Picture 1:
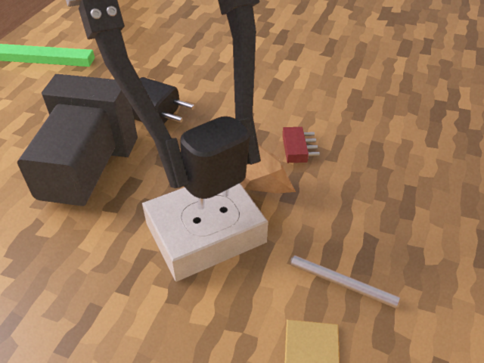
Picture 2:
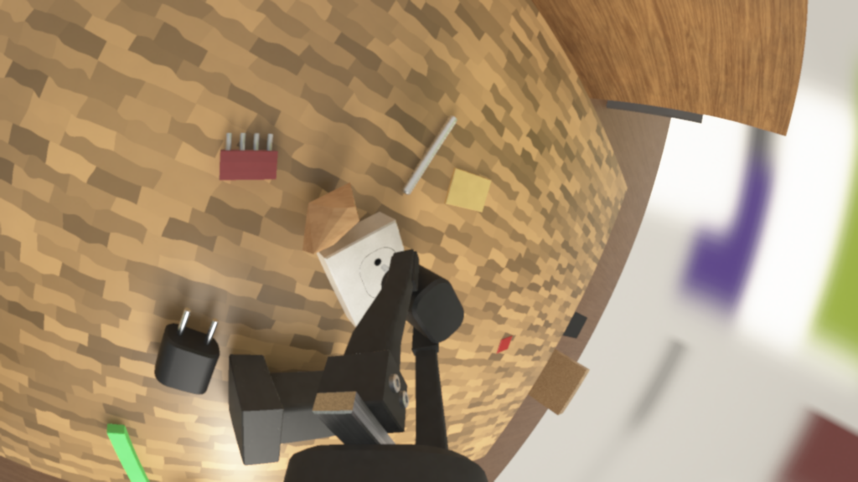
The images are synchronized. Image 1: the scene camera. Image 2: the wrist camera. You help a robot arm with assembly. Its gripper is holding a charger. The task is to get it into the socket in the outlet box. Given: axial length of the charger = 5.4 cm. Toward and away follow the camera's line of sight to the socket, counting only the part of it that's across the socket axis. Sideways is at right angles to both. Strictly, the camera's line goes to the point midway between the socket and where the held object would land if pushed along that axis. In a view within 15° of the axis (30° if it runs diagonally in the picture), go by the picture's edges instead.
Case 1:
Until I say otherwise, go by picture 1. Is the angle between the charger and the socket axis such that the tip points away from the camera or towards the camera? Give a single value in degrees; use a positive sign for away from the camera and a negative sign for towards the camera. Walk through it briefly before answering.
Tip at [213, 201]
50 mm back along its center line: [215, 139]
If it were straight, that would be at [209, 141]
The difference has a component of 1.9 px away from the camera
At about 1.19 px/mm, that's 1.9 / 1.19 = 1.6 mm
Its tail end leans asin(1.6 / 50) = 2° that way, so its tip points towards the camera
=> -2

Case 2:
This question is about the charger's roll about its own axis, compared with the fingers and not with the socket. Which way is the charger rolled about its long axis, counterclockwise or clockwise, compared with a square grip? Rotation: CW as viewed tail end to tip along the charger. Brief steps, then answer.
Across its tip, its midline runs from [198, 209] to [228, 193]
Square in the fingers, that would run from [196, 206] to [229, 195]
So it's rolled about 11° counterclockwise
=> Counterclockwise

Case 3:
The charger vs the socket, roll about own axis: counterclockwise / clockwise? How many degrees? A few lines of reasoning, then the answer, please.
Across its tip, its midline runs from [198, 209] to [228, 193]
Matched to the socket, that would run from [196, 206] to [229, 195]
So it's rolled about 11° counterclockwise
=> 11° counterclockwise

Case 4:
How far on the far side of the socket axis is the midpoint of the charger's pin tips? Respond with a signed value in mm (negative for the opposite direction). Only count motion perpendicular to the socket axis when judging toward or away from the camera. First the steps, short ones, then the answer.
Picture 1: tip at [213, 201], socket at [210, 215]
Picture 2: tip at [390, 277], socket at [381, 273]
Let g be the gap along the axis, d the offset away from picture 1's camera, and s the offset to the right in picture 1
s ≈ 2.5 mm
In picture 1 it looks 8.6 mm out along the axis: 0.64 g + 0.77 d = 8.6
In picture 2 it looks 5.9 mm out along the axis: 0.62 g - 0.58 d - 0.52 s = 5.9
Solving: g = 12.4 mm, d = 0.9 mm
=> +0.9
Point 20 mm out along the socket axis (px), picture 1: [209, 194]
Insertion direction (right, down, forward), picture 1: [0.00, 0.69, 0.72]
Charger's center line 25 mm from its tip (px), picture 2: [411, 292]
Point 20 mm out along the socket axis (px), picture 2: [397, 285]
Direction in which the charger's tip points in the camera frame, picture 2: [-0.58, -0.26, 0.78]
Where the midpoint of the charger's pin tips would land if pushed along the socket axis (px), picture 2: [381, 270]
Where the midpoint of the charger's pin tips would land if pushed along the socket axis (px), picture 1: [214, 213]

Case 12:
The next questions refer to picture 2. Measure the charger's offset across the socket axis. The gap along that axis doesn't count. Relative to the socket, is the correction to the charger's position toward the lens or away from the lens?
Away from the lens

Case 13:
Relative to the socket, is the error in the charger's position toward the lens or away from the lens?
Toward the lens
